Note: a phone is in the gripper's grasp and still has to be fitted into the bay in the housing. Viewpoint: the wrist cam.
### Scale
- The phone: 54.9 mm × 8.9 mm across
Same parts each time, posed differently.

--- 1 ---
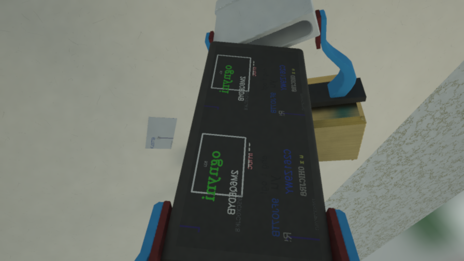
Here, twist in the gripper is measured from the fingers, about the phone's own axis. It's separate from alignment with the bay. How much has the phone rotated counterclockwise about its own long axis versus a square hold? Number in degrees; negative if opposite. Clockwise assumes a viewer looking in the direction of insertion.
-2
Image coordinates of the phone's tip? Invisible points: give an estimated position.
[256, 50]
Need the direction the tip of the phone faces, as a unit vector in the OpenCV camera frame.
[0.08, -0.79, 0.60]

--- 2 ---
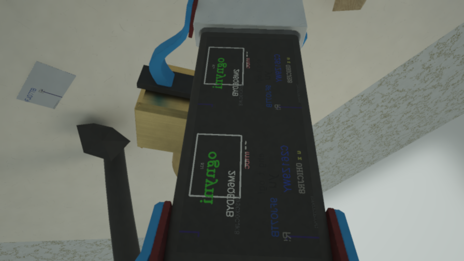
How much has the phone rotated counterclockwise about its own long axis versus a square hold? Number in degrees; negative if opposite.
0
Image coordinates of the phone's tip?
[249, 38]
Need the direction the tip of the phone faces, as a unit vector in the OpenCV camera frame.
[0.04, -0.84, 0.54]

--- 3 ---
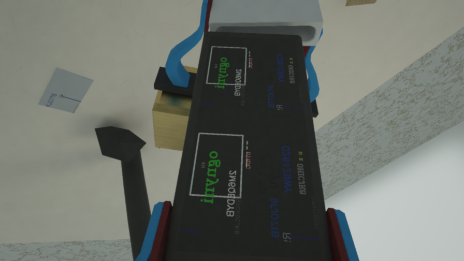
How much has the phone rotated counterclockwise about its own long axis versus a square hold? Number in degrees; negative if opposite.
0
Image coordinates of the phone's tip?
[252, 38]
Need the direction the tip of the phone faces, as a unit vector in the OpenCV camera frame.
[0.06, -0.84, 0.54]

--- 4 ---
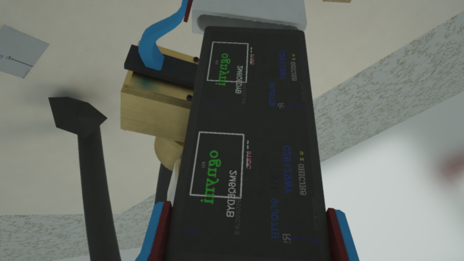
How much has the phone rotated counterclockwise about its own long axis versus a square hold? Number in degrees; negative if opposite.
0
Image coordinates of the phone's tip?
[254, 33]
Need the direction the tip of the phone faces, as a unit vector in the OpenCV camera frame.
[0.06, -0.86, 0.50]

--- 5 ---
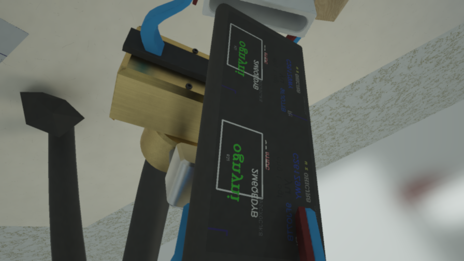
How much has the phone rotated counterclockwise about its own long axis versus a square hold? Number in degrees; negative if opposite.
-30
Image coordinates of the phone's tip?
[261, 30]
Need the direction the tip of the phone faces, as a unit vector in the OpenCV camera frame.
[0.06, -0.87, 0.49]

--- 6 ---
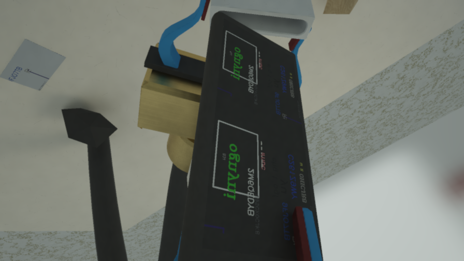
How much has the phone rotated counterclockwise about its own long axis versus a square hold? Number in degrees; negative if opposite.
-31
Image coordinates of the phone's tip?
[256, 39]
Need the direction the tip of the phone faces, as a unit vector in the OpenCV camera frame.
[0.04, -0.84, 0.54]

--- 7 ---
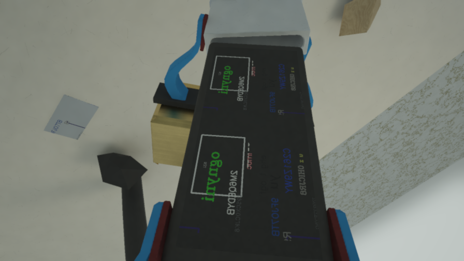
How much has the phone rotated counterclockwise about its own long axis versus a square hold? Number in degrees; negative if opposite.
0
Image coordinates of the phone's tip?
[255, 50]
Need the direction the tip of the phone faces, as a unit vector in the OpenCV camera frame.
[0.08, -0.80, 0.60]

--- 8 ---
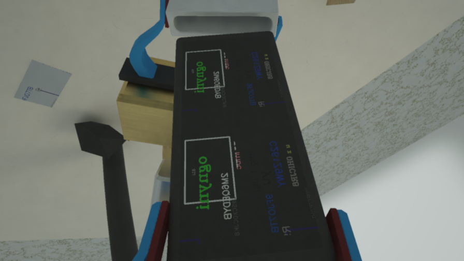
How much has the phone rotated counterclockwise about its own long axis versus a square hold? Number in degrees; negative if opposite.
1
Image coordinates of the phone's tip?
[225, 39]
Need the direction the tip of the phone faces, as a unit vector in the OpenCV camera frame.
[-0.09, -0.84, 0.54]
